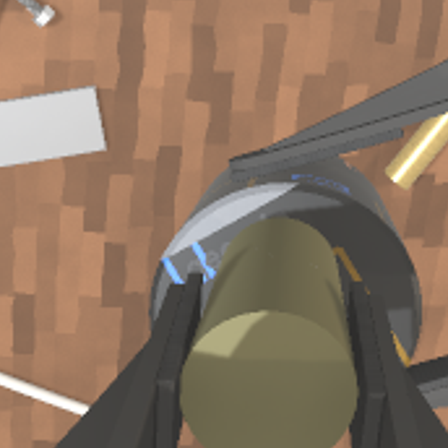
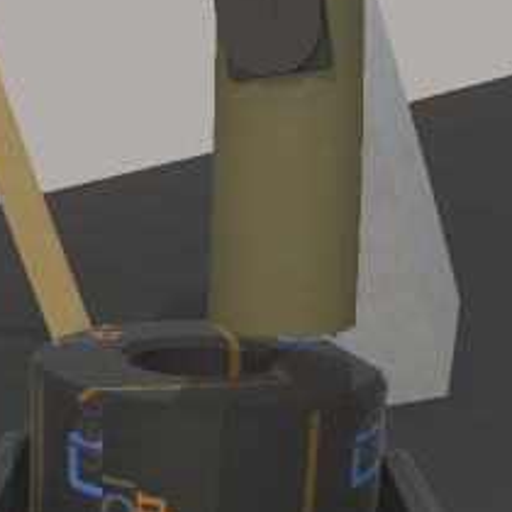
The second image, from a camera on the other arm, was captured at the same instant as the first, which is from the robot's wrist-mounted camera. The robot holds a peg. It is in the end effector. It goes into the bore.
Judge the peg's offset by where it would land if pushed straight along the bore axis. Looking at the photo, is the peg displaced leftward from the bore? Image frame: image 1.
Yes
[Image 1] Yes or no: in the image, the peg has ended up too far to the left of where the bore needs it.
Yes
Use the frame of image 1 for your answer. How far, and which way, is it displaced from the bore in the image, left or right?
2 mm left
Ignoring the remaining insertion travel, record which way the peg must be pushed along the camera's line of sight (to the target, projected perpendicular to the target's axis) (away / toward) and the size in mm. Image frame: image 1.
Away, 12 mm
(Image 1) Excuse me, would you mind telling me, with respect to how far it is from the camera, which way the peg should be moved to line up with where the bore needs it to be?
Farther from the camera
